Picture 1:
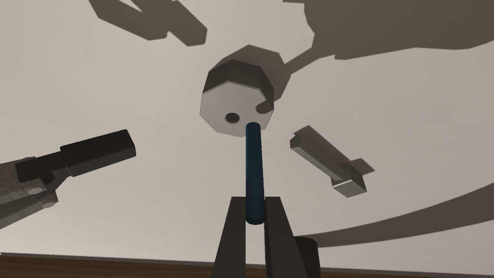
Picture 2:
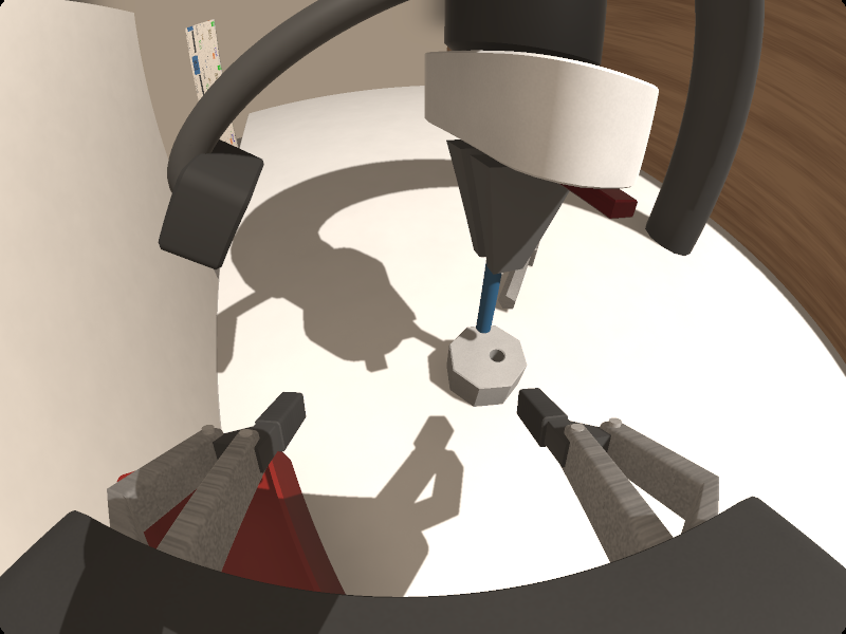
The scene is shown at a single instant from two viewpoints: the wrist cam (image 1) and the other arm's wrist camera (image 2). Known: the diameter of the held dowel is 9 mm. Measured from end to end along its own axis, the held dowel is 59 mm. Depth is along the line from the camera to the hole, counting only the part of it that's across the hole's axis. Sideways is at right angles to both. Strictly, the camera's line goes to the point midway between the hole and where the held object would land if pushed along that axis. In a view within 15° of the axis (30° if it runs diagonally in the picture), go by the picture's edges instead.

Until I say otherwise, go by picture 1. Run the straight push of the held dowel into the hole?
Not yet. Tilt the held dowel's rear end 4° left, pivoting on its tip. Move the held dowel 13.4 mm left and 6.0 mm farther from the camera. Then guide it straight in.

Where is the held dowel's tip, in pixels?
(253, 126)

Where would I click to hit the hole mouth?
(232, 118)

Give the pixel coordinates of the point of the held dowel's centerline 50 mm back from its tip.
(255, 203)

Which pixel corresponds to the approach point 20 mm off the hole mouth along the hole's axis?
(229, 141)

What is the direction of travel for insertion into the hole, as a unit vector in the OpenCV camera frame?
[0.06, -0.76, 0.65]

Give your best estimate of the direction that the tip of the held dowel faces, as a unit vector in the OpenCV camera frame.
[0.00, -0.77, 0.64]

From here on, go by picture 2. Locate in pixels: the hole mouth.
(497, 354)

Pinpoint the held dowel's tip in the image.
(483, 328)

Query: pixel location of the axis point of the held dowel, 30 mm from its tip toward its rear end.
(490, 290)

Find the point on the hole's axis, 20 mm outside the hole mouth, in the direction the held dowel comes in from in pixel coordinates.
(503, 334)

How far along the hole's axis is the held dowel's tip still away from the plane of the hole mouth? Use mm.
10.7 mm

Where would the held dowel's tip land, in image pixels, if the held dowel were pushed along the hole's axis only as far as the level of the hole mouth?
(480, 339)

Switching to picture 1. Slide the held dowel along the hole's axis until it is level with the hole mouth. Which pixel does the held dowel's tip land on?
(253, 114)

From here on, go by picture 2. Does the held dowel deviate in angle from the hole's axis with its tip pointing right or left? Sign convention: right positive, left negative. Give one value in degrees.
2
